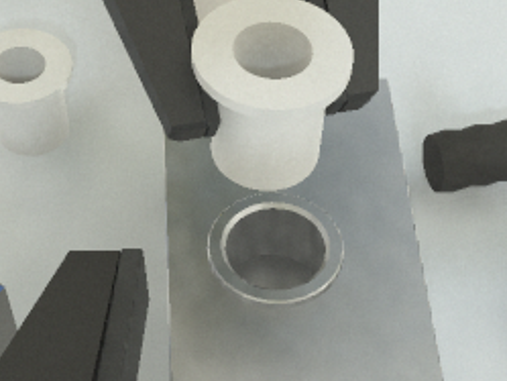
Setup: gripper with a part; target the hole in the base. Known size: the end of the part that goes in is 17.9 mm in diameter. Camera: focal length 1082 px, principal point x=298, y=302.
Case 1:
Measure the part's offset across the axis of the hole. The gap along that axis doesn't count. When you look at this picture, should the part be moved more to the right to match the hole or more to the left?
right

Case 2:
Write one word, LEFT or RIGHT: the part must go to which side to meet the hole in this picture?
RIGHT

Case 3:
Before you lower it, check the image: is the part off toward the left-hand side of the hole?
Yes

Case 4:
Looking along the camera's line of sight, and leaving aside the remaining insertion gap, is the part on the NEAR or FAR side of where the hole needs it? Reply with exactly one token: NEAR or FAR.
NEAR

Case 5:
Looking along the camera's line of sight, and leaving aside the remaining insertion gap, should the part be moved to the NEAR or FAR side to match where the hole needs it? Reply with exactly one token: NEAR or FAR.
FAR

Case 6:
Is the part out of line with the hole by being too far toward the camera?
Yes
